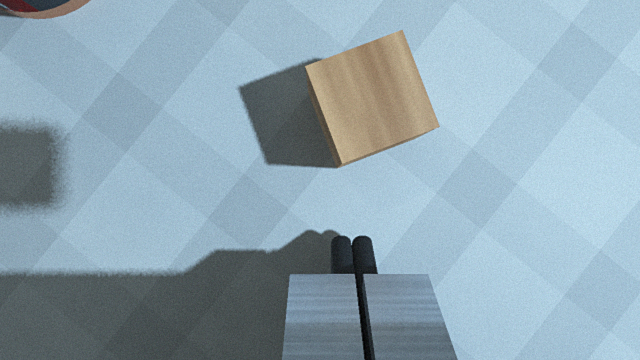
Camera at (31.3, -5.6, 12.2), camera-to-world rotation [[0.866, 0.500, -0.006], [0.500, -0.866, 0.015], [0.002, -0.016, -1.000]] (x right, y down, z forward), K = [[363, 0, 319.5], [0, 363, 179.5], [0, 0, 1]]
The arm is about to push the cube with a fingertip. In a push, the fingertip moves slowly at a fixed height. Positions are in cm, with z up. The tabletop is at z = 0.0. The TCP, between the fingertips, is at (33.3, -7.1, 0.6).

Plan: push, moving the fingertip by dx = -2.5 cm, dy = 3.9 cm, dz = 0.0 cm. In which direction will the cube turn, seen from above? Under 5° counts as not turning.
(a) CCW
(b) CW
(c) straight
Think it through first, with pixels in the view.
The push goes from (350, 259) to (342, 115).
In the view, it goes mostly up.
The center of mass is at (365, 107). Projected to the push's height, it's at (362, 112).
The push's line passes left of the center of mass.
Pushing up, left of the center of mass, turns it clockwise.
Answer: b
